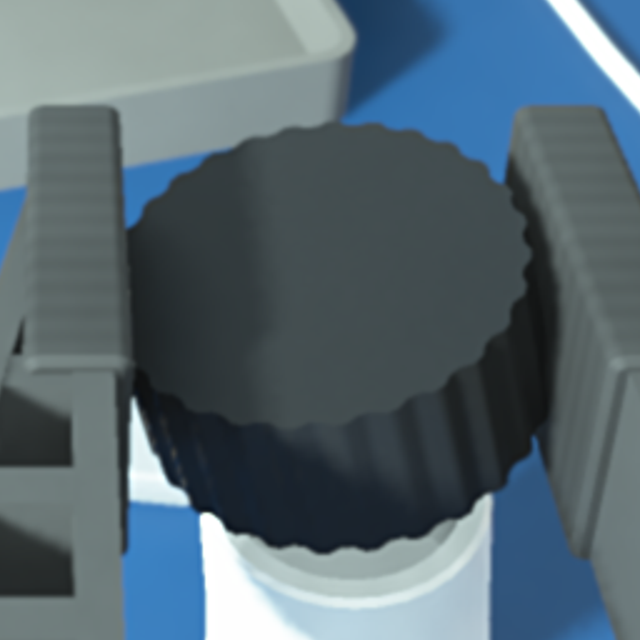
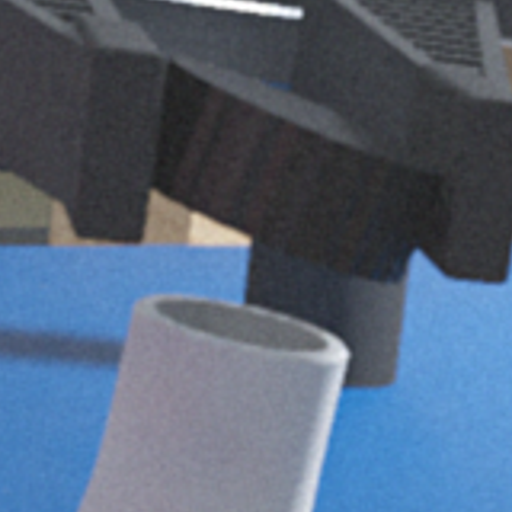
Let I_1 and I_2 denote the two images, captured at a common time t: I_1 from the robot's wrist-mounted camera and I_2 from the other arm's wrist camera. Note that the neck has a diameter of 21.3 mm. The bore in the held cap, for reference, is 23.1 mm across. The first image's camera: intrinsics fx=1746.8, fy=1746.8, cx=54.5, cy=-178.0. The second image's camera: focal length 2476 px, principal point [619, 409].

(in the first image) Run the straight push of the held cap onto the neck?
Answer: Not yet. Swing the held cap's back end 9 deg right, pivoting on its leading end. Then guide it straight on.
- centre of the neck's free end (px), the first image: [343, 479]
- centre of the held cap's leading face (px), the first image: [342, 380]
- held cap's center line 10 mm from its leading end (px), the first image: [316, 276]
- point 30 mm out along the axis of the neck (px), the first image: [336, 159]
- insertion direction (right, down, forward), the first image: [0.09, 0.88, 0.47]
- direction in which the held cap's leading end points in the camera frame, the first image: [0.25, 0.86, 0.45]
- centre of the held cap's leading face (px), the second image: [265, 223]
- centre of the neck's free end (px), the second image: [242, 325]
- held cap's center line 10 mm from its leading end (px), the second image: [304, 129]
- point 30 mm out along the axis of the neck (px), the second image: [313, 27]
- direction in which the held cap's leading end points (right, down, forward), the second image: [-0.40, 0.90, 0.14]
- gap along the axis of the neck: 10 mm
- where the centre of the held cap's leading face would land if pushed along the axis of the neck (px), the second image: [241, 324]
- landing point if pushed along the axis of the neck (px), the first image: [344, 482]
